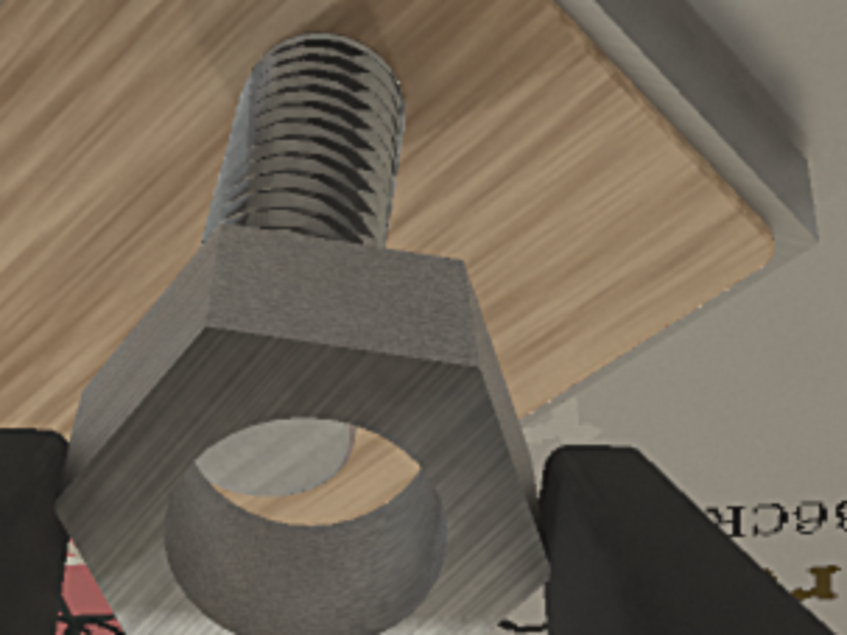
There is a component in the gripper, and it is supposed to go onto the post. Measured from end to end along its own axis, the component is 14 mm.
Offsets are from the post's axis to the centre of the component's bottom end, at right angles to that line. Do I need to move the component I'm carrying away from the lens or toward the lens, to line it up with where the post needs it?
I need to move it away from the lens.
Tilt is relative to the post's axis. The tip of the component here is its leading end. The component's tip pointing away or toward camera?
away
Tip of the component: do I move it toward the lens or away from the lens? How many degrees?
Toward the lens, 13°
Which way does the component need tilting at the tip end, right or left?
Right
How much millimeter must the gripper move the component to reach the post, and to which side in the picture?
4 mm to the left
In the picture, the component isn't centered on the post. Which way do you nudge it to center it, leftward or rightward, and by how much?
Leftward, 4 mm
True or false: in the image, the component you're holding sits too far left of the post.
False
